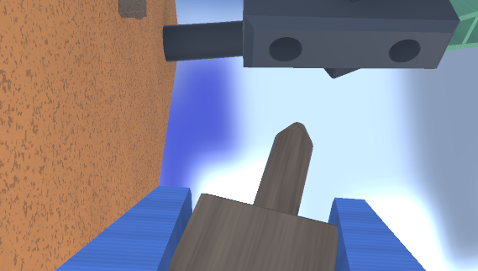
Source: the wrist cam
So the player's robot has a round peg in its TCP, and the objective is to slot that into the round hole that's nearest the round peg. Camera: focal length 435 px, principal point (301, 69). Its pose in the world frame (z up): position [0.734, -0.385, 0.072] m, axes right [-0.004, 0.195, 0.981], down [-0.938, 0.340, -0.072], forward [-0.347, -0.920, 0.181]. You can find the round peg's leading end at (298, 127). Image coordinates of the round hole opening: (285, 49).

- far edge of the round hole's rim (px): (286, 61)
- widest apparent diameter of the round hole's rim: 34 px
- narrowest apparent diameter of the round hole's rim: 24 px
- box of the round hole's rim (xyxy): [268, 37, 302, 61]
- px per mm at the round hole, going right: 4.4
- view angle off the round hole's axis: 44°
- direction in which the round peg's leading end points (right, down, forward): [0.19, -0.60, 0.78]
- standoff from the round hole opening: 24.0 mm
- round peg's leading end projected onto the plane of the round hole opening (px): (287, 38)
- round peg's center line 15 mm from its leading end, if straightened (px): (307, 203)

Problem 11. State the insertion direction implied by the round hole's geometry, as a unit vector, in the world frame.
[0.45, -0.89, 0.07]

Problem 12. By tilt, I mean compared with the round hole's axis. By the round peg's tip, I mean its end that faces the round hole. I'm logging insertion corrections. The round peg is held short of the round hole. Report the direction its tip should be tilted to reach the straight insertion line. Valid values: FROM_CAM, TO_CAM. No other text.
TO_CAM

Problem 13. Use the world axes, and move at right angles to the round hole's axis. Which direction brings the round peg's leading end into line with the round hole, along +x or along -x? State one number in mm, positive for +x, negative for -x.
-3.0

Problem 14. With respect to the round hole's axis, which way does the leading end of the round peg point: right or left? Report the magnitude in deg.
16° right

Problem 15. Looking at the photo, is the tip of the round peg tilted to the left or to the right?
To the right.

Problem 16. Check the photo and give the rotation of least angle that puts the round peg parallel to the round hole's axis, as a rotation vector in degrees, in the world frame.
[15, 8, 8]

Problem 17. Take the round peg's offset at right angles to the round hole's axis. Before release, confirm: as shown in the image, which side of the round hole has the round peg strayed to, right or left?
Right

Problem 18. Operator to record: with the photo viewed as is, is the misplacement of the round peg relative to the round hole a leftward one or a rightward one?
Rightward

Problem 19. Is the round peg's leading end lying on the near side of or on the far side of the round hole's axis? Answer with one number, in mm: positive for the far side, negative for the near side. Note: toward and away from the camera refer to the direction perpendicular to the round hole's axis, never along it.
-3.3
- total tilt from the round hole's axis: 19°
